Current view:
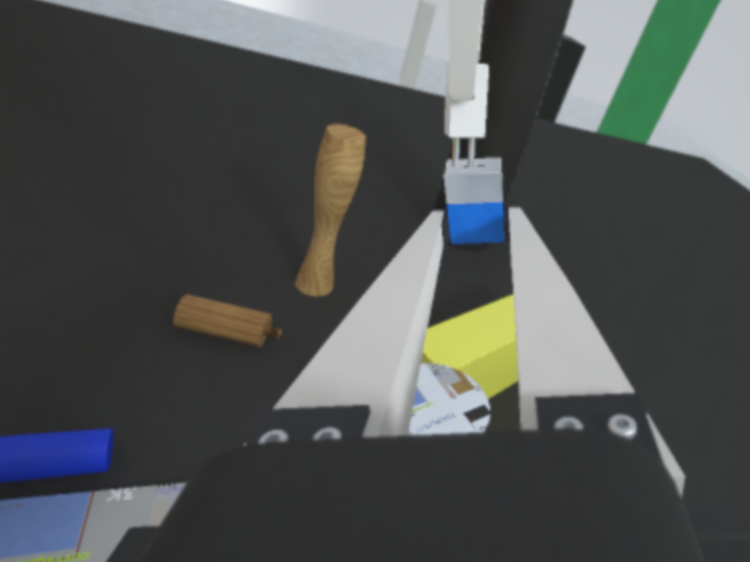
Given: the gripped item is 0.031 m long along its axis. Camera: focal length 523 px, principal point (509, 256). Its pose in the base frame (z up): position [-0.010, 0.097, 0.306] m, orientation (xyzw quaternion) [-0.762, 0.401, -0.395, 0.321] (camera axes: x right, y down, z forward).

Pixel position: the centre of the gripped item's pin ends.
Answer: (462, 166)
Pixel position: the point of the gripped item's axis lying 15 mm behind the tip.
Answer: (465, 118)
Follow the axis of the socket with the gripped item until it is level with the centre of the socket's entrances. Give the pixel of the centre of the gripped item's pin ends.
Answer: (463, 174)
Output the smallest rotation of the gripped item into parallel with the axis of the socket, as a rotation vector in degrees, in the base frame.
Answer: [-3, -11, 4]
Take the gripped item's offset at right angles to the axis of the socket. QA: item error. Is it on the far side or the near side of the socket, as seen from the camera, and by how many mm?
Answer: Near side, 7.1 mm
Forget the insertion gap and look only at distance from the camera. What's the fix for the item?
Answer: Move it away from the camera.
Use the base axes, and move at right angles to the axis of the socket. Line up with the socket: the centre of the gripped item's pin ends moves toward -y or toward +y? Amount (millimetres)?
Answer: +y, 0.6 mm
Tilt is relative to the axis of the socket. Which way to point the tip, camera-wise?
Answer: Away from the camera.
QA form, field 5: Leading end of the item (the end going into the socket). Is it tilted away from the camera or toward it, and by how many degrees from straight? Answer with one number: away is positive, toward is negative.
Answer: -9°
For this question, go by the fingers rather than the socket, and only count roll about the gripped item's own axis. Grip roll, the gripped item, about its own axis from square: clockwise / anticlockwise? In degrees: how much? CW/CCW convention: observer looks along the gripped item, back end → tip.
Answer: Can't tell exactly from this view: probably between 16 deg anticlockwise and 50 deg anticlockwise. A closer look or another angle would help.
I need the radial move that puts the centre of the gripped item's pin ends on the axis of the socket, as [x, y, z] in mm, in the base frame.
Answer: [7.8, 0.6, 1.0]
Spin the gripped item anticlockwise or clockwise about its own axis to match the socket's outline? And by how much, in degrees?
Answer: Can't tell exactly from this view: somewhere between 49 deg clockwise and 15 deg clockwise. A closer look or another angle would help.
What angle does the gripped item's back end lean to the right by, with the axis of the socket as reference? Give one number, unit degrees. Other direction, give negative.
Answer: +7
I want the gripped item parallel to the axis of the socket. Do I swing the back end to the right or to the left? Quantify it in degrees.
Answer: Left, 7 deg
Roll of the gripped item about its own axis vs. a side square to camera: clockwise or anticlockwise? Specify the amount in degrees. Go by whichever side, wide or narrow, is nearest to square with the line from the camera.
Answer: Can't tell exactly from this view: somewhere between 13 deg clockwise and 21 deg anticlockwise. A closer look or another angle would help.
